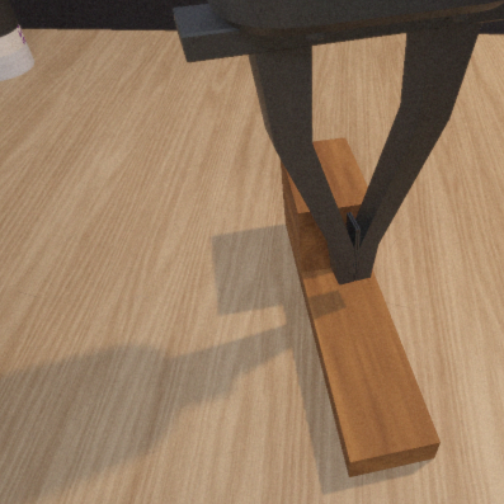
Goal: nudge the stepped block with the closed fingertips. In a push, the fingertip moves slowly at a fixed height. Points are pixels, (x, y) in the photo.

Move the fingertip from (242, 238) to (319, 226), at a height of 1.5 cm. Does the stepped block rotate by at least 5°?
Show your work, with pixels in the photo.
In the photo, it goes mostly right.
The center of mass is at (335, 256).
The push's line passes above the center of mass.
Pushing right, above the center of mass, turns it clockwise.
Answer: Yes
